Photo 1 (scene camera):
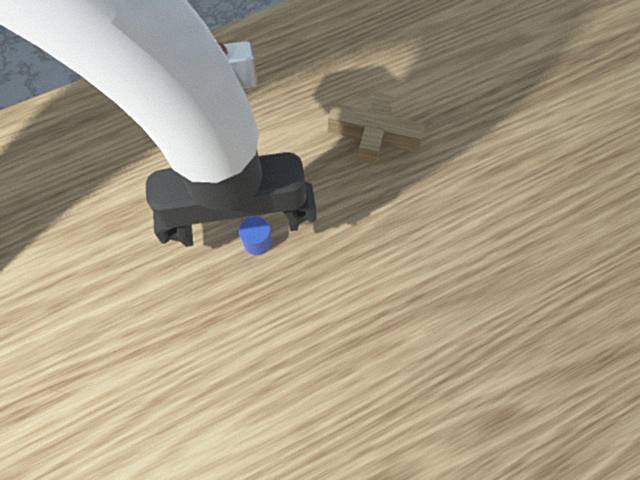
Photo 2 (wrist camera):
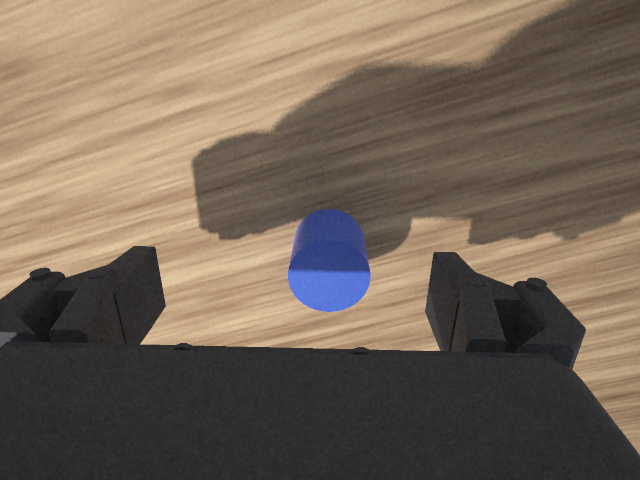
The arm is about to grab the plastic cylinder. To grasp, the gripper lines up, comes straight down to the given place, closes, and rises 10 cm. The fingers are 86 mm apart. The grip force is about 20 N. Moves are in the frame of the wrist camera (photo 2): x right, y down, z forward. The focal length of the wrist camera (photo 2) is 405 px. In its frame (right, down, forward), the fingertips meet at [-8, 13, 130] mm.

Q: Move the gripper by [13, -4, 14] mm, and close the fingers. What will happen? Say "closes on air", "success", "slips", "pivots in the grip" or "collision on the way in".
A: success

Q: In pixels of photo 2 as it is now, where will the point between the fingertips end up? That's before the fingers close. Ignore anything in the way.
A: [333, 264]

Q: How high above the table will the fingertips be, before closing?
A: 19 mm

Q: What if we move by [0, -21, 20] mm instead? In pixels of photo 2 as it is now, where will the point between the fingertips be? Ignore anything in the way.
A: [297, 218]

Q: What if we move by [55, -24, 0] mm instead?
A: [467, 205]

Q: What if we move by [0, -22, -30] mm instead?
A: [286, 202]
